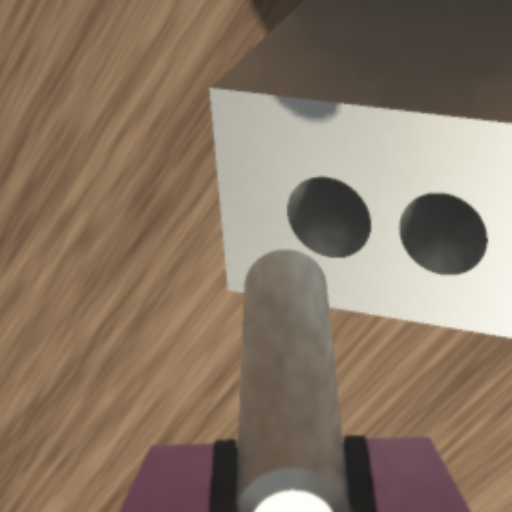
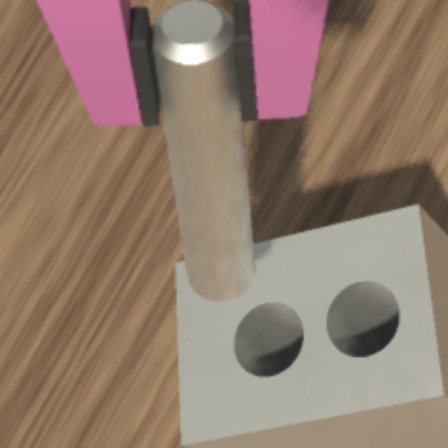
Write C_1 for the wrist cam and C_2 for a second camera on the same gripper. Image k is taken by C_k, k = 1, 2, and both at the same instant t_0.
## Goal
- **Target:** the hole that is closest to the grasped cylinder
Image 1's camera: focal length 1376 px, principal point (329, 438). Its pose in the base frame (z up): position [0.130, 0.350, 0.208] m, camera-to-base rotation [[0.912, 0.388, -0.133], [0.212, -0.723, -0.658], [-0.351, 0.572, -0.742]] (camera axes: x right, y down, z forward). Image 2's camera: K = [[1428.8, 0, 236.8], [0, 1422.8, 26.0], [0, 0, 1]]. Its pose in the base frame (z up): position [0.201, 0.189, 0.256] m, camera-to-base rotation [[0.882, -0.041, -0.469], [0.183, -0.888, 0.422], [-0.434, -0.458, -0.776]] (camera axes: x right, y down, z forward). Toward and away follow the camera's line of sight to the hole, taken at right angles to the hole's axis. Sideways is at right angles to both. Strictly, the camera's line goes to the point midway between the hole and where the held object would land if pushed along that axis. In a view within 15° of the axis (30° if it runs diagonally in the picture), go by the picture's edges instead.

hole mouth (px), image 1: (328, 218)
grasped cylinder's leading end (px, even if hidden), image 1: (285, 284)
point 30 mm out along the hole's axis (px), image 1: (245, 325)
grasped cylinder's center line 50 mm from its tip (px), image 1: (291, 474)
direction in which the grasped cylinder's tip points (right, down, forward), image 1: [-0.04, -0.46, 0.89]
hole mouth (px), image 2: (268, 339)
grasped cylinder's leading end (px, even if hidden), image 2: (221, 276)
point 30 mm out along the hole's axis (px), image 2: (185, 282)
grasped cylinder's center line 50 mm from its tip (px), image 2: (197, 72)
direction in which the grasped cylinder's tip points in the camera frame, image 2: [0.05, 0.66, 0.75]
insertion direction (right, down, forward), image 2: [0.43, 0.46, 0.78]
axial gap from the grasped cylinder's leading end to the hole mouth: 23.1 mm
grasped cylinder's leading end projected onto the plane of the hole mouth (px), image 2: (282, 320)
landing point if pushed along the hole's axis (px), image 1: (346, 204)
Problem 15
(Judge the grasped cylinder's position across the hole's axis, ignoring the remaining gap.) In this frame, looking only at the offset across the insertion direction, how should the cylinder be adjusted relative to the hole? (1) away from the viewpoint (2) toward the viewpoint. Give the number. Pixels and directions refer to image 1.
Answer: 1
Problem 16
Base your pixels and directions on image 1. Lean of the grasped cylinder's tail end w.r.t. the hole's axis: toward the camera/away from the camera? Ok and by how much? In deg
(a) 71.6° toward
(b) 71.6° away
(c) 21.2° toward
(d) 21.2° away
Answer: c
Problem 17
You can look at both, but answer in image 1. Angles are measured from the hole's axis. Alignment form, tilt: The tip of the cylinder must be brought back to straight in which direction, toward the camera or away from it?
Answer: The tip must be brought back 21.2° toward the camera.
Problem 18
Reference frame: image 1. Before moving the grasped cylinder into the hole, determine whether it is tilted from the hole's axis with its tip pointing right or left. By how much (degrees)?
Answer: left, 13.2°
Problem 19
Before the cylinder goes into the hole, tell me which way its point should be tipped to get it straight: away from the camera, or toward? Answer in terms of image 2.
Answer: Toward
